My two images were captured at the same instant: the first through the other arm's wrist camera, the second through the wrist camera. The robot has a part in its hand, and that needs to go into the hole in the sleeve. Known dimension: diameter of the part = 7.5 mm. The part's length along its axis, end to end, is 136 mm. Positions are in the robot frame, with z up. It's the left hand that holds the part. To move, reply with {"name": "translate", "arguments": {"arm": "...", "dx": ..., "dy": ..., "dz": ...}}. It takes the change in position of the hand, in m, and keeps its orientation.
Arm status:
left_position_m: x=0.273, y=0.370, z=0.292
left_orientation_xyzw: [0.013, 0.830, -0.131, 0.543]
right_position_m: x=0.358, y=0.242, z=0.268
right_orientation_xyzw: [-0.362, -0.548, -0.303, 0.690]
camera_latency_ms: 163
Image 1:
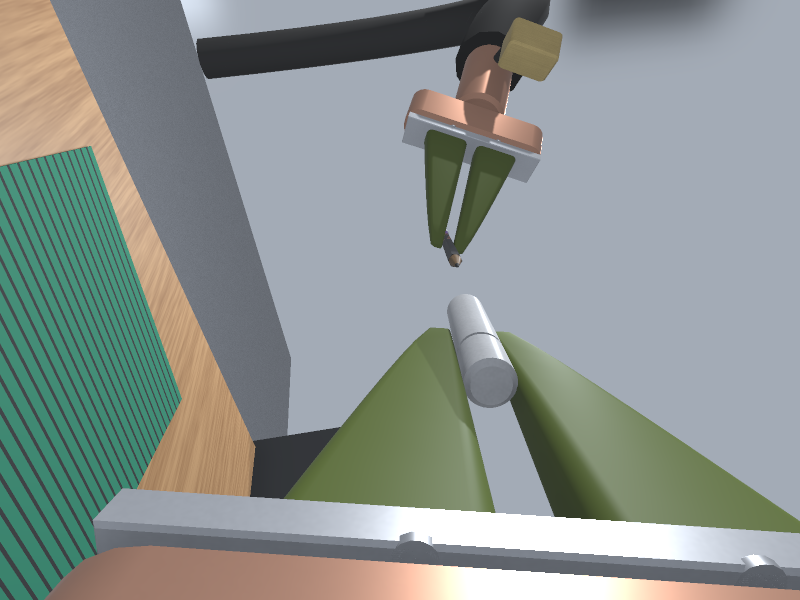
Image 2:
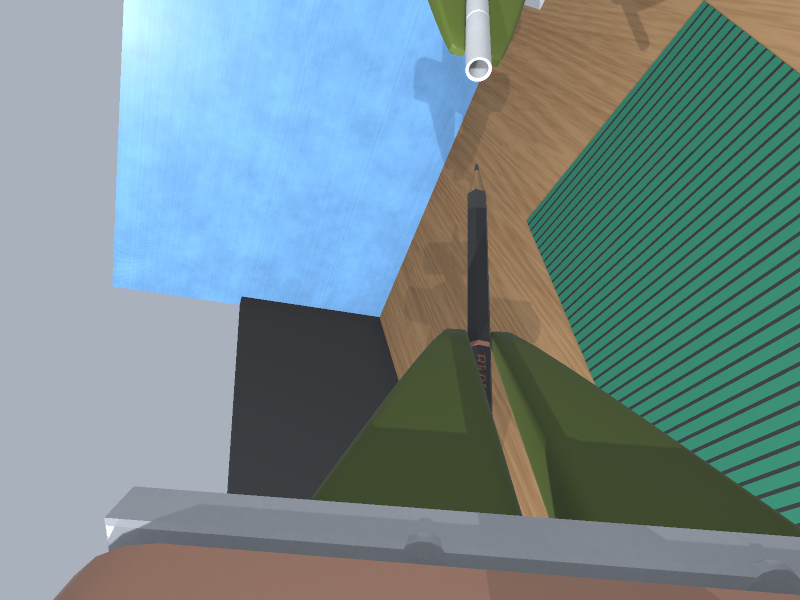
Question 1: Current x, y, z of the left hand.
x=0.273, y=0.370, z=0.292
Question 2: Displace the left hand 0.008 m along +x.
{"name": "translate", "arguments": {"arm": "left", "dx": 0.008, "dy": 0.000, "dz": 0.000}}
